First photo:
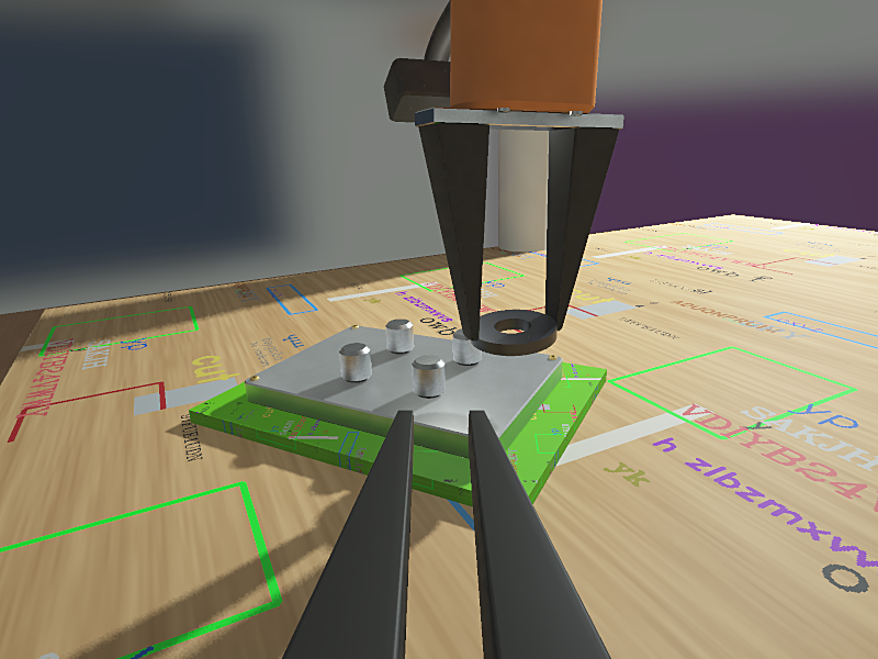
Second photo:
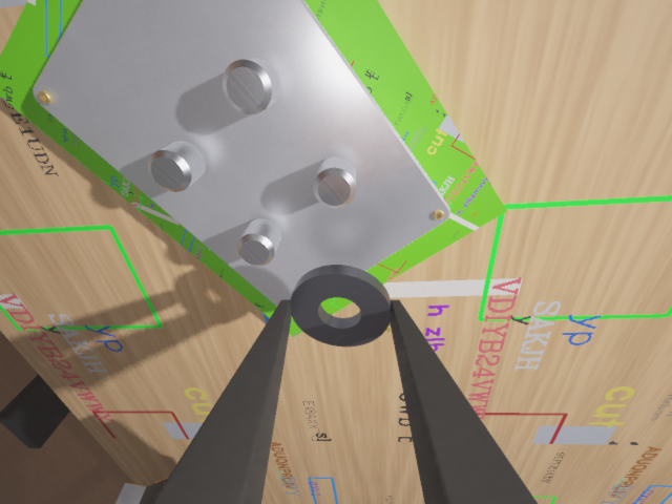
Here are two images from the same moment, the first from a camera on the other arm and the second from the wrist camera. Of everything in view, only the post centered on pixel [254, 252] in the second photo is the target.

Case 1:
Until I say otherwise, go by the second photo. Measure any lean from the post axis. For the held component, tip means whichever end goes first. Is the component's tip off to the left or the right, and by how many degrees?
The right, 3°

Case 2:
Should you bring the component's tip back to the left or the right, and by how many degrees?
The left, 3°

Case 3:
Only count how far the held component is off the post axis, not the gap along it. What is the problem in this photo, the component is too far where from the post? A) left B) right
B

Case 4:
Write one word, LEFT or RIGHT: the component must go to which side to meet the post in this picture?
LEFT

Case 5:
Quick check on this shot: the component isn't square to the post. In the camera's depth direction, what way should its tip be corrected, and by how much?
Away from the camera, 4°

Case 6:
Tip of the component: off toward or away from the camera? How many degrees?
Toward, 4°

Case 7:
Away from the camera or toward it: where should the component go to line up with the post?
Toward it

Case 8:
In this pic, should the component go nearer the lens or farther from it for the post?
Nearer

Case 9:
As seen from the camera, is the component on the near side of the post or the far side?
far
